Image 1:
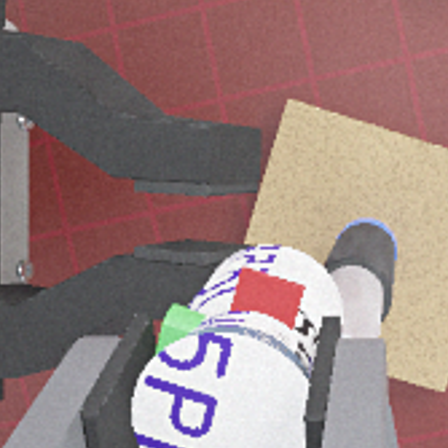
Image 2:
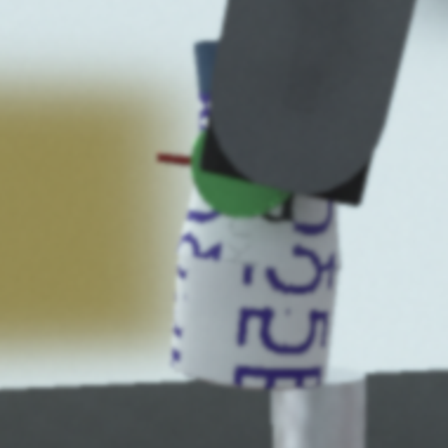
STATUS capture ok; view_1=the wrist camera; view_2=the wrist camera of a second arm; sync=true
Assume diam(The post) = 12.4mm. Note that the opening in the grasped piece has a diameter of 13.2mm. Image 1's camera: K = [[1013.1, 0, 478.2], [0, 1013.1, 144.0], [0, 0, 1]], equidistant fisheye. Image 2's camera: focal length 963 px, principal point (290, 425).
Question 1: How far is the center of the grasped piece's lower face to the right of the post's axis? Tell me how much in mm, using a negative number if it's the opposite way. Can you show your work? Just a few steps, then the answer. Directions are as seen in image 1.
Leading end at (273, 313), post at (329, 373)
Gap along the axis ≈ 1.7 mm
Pushed straight on, it lands at (274, 310)
Its miss has a component of 53.0 px left
Scale that way ≈ 7.09 px/mm
Offset = 53.0 / 7.09 = 7.5 mm
So: -7.5
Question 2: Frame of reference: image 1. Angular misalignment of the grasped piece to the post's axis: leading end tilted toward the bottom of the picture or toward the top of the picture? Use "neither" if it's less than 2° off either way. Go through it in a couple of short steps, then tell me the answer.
Leading end at (273, 313)
30 mm back along its center line: (237, 396)
If it were straight, that would be at (237, 368)
The difference has a component of 28.3 px toward the bottom of the picture
At about 8.77 px/mm, that's 28.3 / 8.77 = 3.2 mm
Its back end leans asin(3.2 / 30) = 6° that way, so its leading end points toward the top of the picture
So: Up
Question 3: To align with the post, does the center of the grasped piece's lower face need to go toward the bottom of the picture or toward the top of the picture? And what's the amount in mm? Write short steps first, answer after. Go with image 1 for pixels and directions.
Leading end at (273, 313), post at (329, 373)
Gap along the axis ≈ 1.7 mm
Pushed straight on, it lands at (274, 310)
Its miss has a component of 62.9 px toward the top of the picture
Scale that way ≈ 6.94 px/mm
Offset = 62.9 / 6.94 = 9.1 mm
So: Down, 9.1 mm
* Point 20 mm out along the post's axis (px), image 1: (317, 416)
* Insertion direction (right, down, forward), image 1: [-0.07, -0.04, 1.00]
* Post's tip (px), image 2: (319, 374)
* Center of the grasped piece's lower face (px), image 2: (249, 372)
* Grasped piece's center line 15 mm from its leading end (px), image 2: (260, 251)
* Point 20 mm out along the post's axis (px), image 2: (319, 220)
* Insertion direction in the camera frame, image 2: [0.00, 0.97, 0.23]
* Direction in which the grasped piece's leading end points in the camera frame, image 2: [-0.10, 0.97, 0.23]
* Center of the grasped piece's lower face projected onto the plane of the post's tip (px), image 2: (249, 385)
